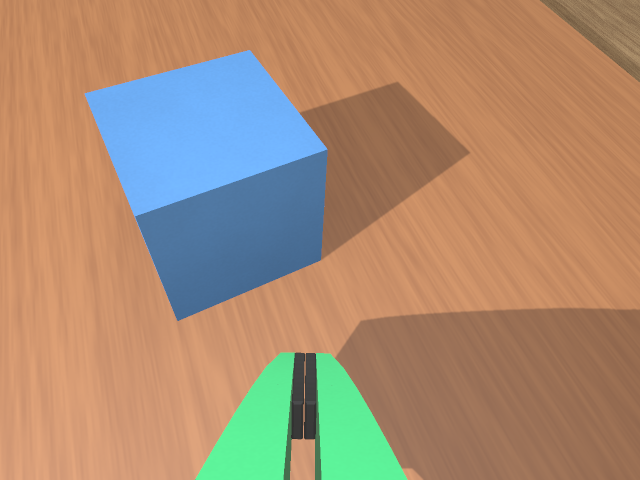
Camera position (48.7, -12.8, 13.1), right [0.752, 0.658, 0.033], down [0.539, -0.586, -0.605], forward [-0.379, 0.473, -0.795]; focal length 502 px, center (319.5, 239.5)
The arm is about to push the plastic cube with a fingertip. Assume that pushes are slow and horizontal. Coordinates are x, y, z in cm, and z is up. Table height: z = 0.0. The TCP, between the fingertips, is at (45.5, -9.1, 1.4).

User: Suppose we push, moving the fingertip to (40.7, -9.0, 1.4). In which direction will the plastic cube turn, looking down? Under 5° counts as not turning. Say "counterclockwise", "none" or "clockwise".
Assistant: clockwise
